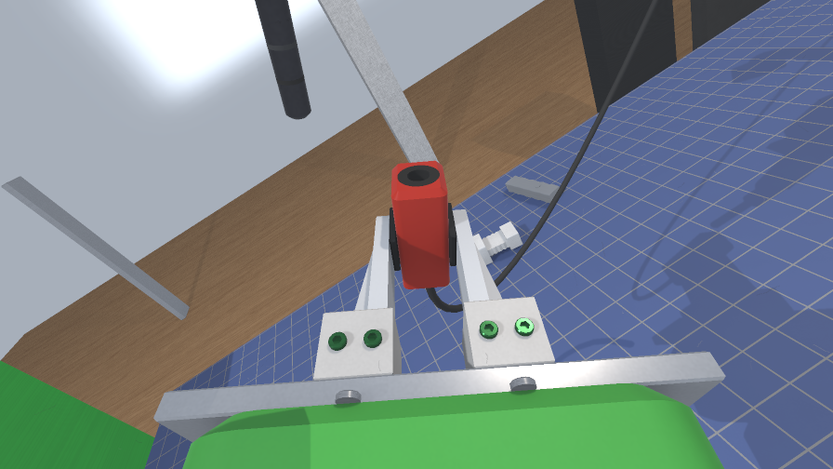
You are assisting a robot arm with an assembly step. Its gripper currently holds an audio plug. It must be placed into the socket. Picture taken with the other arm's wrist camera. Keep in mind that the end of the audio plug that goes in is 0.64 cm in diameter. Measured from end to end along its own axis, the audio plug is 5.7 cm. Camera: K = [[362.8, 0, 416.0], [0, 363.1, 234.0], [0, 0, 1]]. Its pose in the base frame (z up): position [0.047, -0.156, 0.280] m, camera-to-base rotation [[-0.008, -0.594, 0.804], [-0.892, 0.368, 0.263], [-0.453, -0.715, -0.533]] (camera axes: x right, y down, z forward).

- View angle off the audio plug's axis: 62.7 degrees
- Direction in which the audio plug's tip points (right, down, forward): [-0.01, 0.69, 0.73]
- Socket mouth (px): [418, 175]
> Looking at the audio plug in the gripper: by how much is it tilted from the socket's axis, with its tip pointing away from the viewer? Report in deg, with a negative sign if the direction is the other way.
9.1
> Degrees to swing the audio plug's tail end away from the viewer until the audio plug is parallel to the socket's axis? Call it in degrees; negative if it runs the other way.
9.1
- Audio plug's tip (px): [299, 115]
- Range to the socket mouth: 11.0 cm
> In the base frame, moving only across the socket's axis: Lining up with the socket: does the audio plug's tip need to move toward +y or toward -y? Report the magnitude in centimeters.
-y, 2.65 cm
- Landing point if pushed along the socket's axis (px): [320, 191]
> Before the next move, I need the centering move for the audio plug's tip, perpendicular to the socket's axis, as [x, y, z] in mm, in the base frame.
[5.2, -26.5, -10.9]
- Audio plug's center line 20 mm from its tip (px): [278, 27]
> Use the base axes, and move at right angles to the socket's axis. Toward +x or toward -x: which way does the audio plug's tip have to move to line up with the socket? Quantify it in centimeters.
+x, 0.52 cm
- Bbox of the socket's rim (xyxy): [407, 169, 429, 181]
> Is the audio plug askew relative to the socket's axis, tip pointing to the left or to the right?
Left
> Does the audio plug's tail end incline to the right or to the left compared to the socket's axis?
Right
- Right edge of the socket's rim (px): [429, 173]
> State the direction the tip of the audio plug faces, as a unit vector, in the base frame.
[0.18, 0.45, -0.87]
